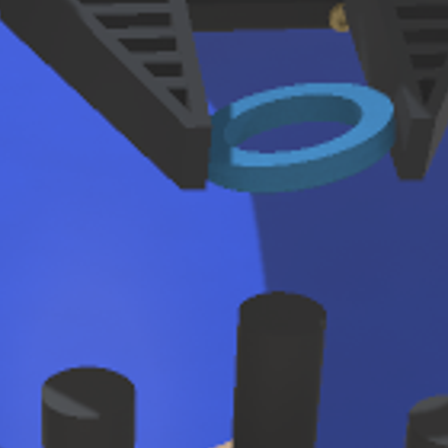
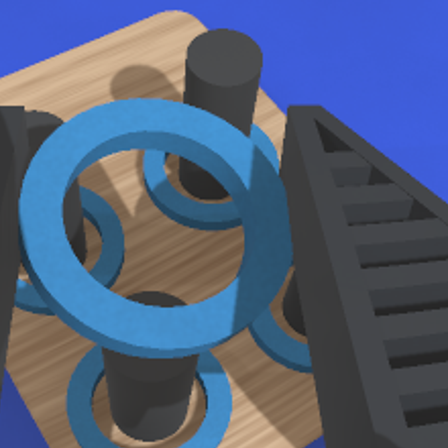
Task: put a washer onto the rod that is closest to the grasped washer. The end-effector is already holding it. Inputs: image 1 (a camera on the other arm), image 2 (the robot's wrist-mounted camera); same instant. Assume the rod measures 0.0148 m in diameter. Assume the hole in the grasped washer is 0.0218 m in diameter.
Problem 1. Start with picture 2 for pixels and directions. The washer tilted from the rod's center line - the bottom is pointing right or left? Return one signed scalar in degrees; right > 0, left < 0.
-11
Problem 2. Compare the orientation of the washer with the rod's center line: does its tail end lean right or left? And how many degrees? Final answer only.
11° right
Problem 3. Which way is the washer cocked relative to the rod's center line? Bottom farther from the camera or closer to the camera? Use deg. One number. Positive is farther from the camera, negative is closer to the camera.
+4
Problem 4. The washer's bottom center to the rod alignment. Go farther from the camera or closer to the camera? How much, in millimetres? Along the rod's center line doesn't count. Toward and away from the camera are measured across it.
1.9 mm closer
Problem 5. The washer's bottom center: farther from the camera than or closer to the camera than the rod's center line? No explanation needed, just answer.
farther
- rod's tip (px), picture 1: (282, 313)
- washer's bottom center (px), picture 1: (296, 150)
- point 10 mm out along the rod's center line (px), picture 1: (286, 259)
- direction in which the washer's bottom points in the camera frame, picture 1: [0.17, 0.78, 0.61]
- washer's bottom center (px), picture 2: (153, 230)
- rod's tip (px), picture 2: (151, 335)
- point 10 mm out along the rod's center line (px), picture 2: (151, 310)
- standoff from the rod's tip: 29.8 mm
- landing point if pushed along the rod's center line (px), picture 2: (150, 323)
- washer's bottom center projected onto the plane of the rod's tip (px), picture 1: (284, 319)
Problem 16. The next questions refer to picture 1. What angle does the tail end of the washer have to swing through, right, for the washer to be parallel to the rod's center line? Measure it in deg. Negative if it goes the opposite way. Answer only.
+12
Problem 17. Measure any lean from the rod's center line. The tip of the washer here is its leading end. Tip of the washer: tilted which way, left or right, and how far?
12° to the right
